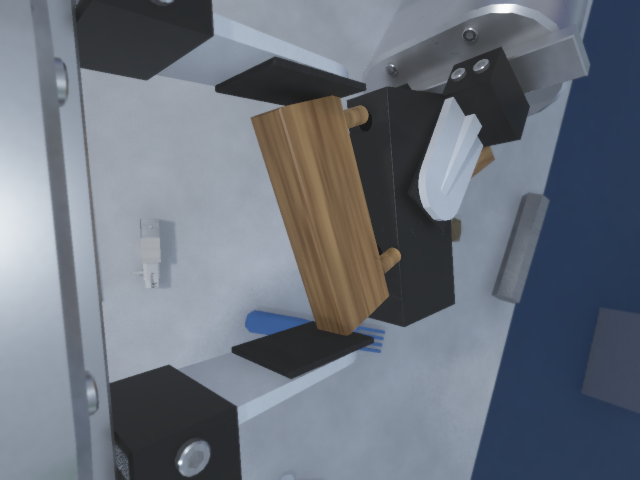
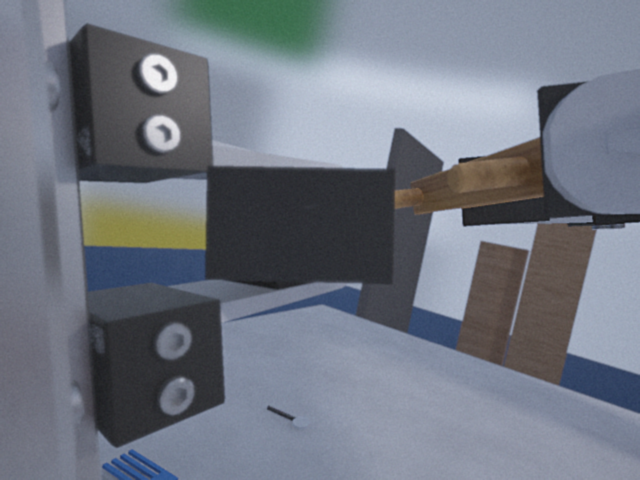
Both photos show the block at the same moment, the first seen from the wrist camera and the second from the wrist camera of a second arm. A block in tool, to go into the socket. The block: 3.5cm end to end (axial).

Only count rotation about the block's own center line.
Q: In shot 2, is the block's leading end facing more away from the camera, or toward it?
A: toward
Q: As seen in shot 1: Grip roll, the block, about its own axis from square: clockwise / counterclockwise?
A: counterclockwise
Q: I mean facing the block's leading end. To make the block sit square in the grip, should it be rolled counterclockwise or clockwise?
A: counterclockwise
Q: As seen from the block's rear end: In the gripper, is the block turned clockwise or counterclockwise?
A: counterclockwise
